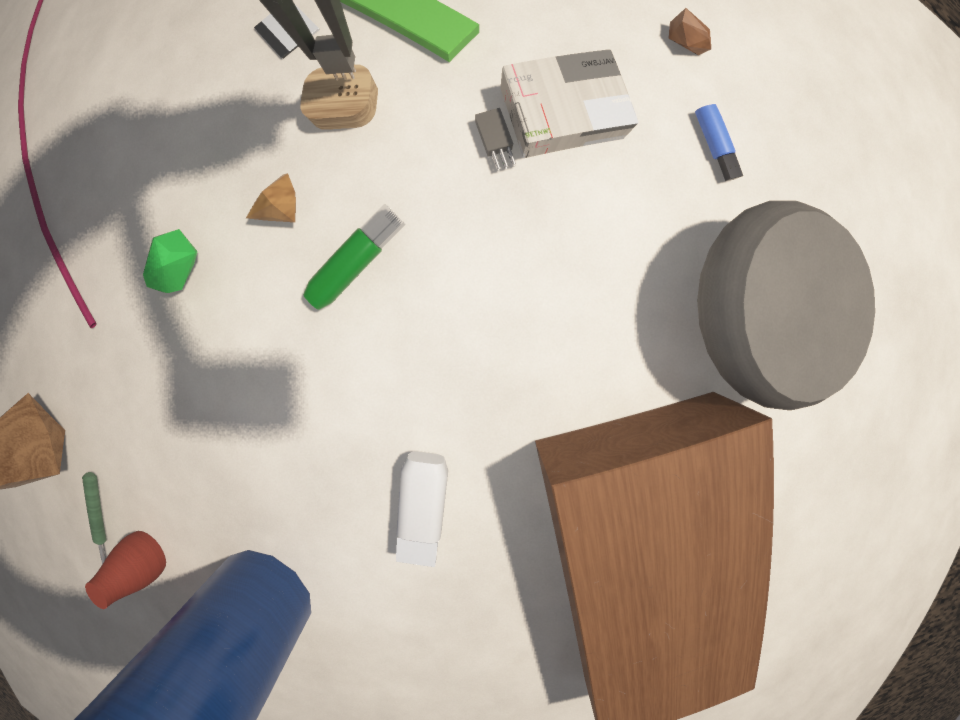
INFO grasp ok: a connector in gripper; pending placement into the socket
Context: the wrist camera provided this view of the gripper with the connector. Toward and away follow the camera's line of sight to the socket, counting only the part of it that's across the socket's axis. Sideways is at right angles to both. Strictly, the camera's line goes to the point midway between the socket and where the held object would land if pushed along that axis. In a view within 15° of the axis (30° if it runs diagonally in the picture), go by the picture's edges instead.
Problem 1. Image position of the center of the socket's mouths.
[347, 90]

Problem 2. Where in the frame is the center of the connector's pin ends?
[345, 75]

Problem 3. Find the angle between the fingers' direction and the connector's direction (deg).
0.0°

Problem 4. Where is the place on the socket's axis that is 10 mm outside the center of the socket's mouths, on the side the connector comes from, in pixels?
[341, 80]

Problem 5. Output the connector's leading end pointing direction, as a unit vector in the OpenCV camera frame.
[-0.02, -0.11, 0.99]

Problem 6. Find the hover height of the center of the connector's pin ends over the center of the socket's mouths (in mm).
7.6 mm

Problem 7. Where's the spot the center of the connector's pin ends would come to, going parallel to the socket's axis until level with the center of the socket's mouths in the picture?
[350, 82]

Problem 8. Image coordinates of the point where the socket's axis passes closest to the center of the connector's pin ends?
[342, 83]

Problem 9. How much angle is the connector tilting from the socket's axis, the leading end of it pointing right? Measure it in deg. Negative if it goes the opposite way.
-2.1

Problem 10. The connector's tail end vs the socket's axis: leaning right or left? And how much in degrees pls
Right, 2.1°

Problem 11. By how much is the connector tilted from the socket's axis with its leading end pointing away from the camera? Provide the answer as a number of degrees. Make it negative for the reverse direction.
-1.2

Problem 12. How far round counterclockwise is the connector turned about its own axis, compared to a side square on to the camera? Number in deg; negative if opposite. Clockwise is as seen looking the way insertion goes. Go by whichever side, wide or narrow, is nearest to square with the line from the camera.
-30.1

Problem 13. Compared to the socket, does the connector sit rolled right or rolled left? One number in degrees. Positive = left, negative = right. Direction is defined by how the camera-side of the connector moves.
-0.1

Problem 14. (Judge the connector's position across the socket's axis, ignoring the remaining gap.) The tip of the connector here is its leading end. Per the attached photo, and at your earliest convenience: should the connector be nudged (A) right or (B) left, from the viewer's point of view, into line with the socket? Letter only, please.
B

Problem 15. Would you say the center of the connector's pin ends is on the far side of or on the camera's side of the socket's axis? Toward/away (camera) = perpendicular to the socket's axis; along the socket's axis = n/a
Far side

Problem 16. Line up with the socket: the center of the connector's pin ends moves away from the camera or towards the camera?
Towards
